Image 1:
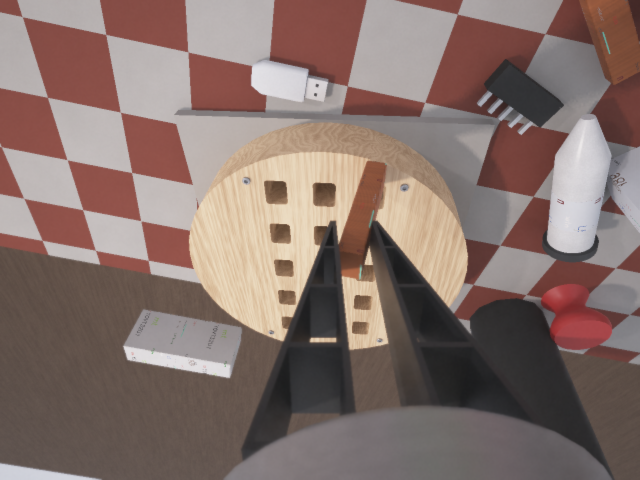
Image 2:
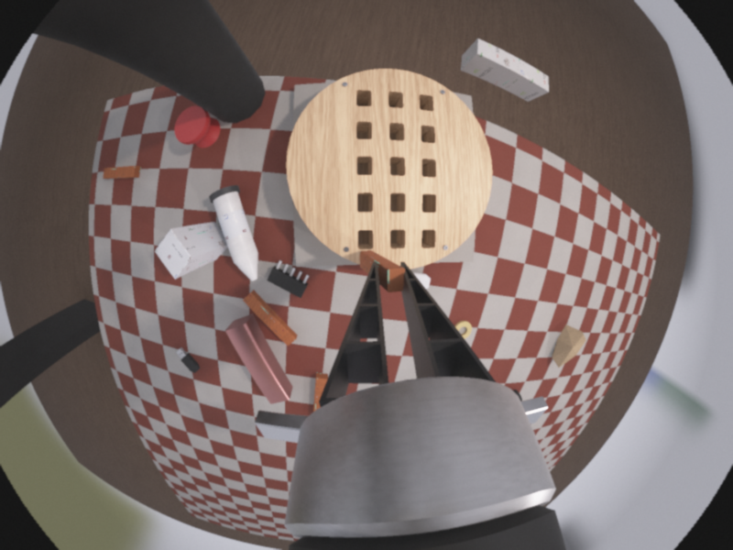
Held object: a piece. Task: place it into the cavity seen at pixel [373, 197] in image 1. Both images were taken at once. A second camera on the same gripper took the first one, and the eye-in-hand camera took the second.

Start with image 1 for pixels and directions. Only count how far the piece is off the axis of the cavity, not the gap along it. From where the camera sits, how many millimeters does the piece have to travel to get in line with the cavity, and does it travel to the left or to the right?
1.4 mm, to the left
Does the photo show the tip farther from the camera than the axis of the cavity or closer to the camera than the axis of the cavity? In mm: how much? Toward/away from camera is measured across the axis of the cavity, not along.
closer, 16.5 mm
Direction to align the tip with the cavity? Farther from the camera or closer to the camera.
farther
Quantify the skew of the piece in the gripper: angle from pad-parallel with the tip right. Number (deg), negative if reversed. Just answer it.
15
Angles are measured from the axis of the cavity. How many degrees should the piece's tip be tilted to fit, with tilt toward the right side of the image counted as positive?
-9°
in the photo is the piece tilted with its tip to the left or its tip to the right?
right
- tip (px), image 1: [375, 173]
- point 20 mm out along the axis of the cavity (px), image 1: [373, 219]
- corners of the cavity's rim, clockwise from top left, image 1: [362, 184], [386, 185], [383, 209], [360, 208]
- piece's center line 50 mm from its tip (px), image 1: [358, 231]
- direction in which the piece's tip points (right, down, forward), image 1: [0.26, -0.65, 0.72]
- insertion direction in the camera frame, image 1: [0.09, -0.67, 0.74]
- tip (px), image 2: [366, 258]
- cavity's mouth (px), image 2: [365, 239]
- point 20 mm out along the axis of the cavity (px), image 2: [367, 242]
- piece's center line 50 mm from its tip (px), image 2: [384, 272]
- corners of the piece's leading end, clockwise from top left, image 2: [359, 250], [372, 250], [372, 266], [359, 267]
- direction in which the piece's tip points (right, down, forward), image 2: [-0.26, -0.24, 0.94]
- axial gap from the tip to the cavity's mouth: 1.1 mm
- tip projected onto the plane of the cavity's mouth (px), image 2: [365, 258]
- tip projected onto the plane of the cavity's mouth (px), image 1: [375, 172]
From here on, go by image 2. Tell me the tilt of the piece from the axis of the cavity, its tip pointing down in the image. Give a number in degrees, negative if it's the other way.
0
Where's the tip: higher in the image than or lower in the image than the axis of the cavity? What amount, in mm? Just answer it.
lower, 16.6 mm
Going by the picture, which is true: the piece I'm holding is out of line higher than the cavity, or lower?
lower
